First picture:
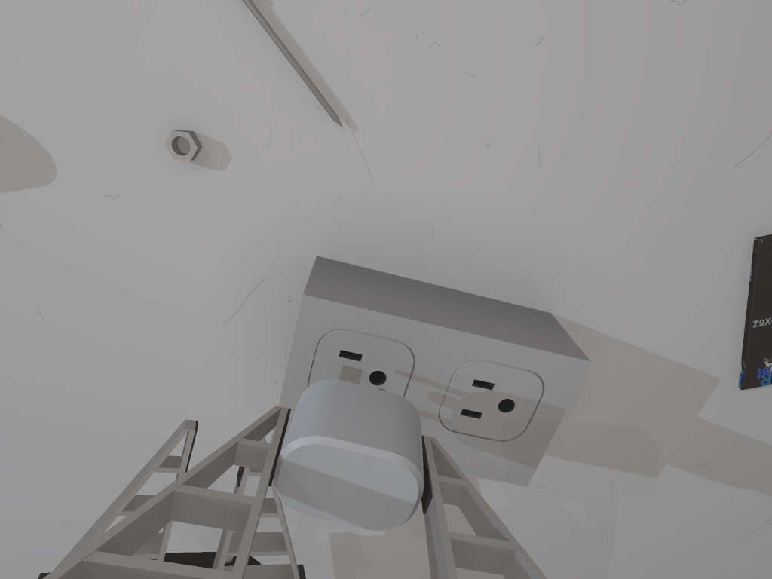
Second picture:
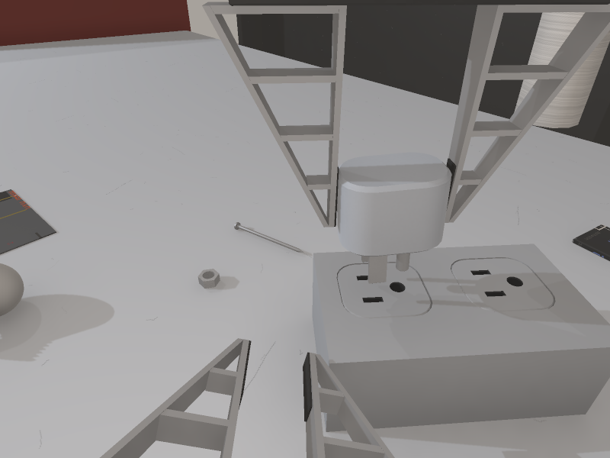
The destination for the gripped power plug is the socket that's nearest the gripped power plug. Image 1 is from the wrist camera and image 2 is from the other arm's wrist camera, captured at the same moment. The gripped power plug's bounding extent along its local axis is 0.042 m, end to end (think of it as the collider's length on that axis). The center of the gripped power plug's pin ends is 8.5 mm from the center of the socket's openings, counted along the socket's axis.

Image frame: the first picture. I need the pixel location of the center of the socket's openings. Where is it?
[361, 374]
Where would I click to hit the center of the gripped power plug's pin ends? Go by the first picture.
[363, 388]
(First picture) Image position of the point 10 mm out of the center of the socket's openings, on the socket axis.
[360, 392]
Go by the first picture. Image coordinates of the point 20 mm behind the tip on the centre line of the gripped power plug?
[356, 429]
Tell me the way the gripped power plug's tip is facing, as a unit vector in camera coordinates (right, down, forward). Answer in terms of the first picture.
[0.04, -0.37, 0.93]
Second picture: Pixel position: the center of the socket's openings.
[382, 287]
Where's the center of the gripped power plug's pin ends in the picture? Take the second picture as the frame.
[386, 269]
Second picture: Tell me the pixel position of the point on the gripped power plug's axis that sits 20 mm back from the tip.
[389, 225]
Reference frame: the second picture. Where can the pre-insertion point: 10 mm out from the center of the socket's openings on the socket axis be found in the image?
[385, 267]
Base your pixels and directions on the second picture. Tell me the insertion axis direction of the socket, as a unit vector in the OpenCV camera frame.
[0.00, 0.84, 0.55]
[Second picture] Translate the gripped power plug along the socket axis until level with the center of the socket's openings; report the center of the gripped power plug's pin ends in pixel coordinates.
[384, 287]
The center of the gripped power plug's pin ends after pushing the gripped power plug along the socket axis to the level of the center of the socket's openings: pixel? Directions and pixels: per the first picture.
[363, 374]
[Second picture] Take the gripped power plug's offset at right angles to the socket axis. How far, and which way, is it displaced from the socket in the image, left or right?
0.6 mm right
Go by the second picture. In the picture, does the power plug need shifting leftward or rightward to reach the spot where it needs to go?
It needs shifting leftward.
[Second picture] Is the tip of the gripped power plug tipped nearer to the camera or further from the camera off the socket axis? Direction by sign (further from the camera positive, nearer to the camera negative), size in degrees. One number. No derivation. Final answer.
1
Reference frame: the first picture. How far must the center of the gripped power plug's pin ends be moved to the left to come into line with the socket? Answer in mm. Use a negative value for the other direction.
0.8
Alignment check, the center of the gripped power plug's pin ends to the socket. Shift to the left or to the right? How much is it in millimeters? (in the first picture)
0.8 mm left
